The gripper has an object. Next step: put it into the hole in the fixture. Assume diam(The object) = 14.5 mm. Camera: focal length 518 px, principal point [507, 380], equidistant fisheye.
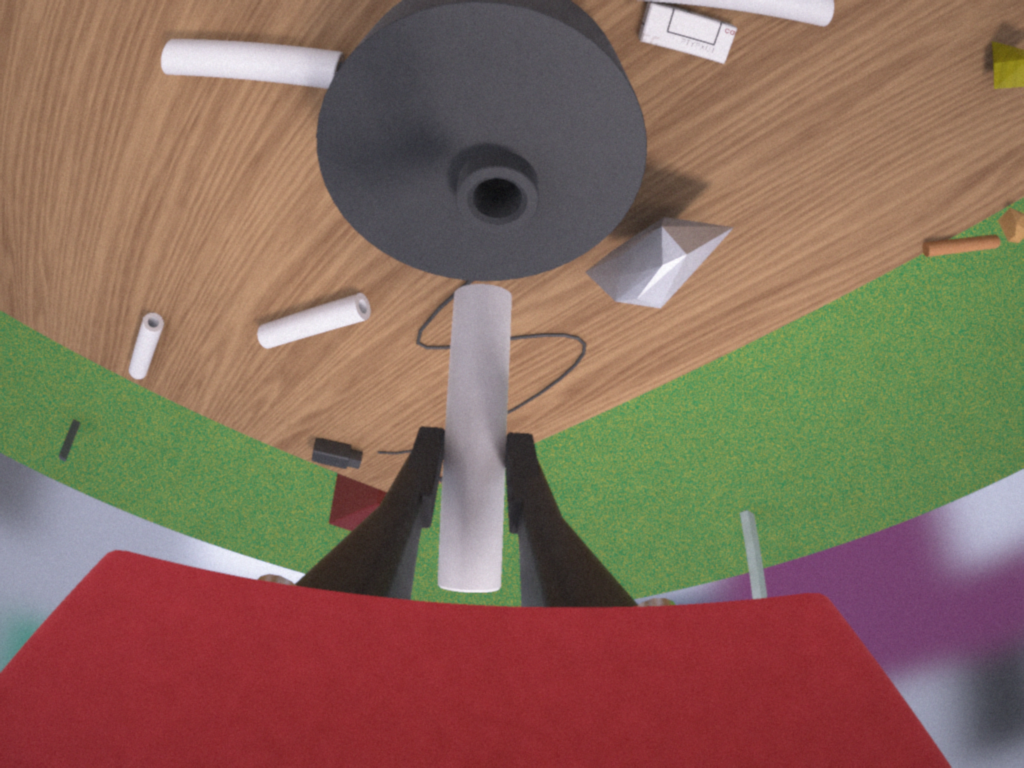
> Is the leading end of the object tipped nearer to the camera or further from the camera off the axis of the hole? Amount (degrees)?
21° nearer
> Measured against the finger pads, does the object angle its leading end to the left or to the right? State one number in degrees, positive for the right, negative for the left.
-1
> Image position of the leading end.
[483, 295]
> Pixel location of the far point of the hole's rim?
[495, 220]
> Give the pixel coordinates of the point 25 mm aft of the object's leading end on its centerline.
[477, 392]
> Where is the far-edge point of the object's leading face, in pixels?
[482, 306]
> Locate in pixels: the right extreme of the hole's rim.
[522, 203]
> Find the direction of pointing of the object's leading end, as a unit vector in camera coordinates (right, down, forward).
[0.04, -0.97, 0.24]
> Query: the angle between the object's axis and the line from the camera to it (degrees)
67
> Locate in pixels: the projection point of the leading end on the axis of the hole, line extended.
[491, 296]
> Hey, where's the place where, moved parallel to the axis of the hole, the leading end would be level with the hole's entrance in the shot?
[490, 201]
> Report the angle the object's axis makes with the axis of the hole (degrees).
21
